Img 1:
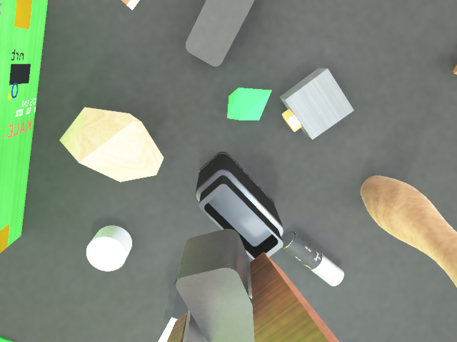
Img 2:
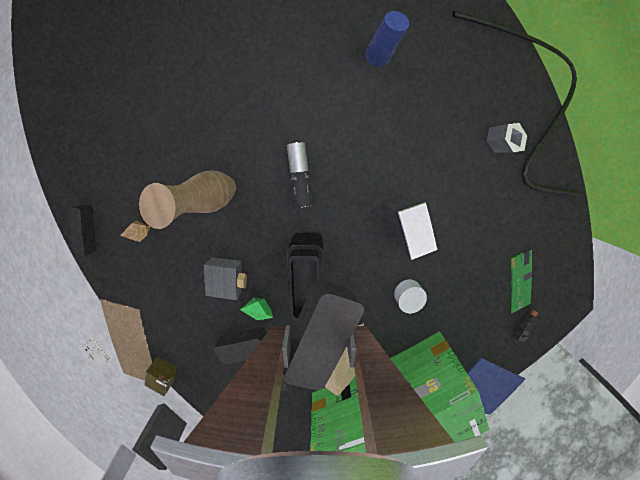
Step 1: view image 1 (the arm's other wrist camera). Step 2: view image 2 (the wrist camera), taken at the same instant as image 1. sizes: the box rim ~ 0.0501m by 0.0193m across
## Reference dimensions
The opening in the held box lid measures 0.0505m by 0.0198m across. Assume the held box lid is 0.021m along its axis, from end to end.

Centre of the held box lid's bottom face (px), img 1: [230, 280]
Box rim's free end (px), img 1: [241, 225]
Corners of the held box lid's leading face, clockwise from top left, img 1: [181, 239], [235, 225], [273, 316], [226, 325]
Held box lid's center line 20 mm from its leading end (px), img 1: [228, 321]
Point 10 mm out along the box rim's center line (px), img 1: [243, 234]
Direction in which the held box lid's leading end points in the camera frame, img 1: [0.04, -0.47, 0.88]
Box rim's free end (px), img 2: [304, 290]
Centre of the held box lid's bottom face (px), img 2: [316, 326]
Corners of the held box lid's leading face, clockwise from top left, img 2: [315, 276], [354, 290], [316, 368], [280, 359]
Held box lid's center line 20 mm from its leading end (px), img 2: [322, 346]
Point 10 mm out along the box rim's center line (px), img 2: [303, 297]
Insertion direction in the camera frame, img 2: [0.00, -0.26, 0.97]
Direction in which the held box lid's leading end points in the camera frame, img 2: [-0.16, -0.17, 0.97]
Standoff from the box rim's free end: 41.6 mm
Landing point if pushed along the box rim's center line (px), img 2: [316, 292]
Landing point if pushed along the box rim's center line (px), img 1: [228, 232]
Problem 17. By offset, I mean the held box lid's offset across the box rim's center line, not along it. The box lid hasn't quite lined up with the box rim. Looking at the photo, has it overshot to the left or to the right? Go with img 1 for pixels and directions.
It has overshot to the left.
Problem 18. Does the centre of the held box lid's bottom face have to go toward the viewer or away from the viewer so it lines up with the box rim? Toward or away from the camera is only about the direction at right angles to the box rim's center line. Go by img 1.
Toward
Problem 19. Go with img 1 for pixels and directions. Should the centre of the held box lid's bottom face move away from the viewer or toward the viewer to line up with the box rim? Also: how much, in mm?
Toward, 3.9 mm
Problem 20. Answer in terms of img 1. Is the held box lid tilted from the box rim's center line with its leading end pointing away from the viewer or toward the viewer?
Toward
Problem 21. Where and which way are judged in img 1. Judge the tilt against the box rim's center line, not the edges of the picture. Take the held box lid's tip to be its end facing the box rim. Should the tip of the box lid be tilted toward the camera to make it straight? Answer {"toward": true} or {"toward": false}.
{"toward": false}
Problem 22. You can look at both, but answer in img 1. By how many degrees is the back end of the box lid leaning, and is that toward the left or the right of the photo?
4.1°, toward the left.
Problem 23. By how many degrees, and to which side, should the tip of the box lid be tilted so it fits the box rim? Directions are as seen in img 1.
4.1° to the left
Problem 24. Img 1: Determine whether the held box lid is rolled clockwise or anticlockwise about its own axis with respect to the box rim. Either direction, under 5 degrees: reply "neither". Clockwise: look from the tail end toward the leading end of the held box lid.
Clockwise
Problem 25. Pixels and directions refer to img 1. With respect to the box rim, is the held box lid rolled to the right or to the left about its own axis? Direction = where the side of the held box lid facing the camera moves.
Right
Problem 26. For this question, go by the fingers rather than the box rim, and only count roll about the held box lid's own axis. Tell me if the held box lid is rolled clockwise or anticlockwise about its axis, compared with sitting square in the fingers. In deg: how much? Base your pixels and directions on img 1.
Clockwise, 22.9 degrees
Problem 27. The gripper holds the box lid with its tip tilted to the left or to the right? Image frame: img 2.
The tip is tilted to the left.
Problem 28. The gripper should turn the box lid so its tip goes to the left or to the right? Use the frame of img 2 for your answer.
So the tip goes to the right.
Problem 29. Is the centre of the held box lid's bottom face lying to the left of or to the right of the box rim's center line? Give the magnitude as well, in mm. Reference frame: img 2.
Right, 8.5 mm
